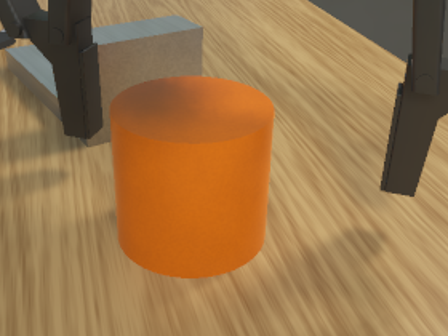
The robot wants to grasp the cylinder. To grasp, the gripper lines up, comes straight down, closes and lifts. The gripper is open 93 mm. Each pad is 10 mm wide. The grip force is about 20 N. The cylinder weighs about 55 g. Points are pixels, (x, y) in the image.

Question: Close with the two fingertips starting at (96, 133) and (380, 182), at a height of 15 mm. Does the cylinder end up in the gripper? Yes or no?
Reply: No
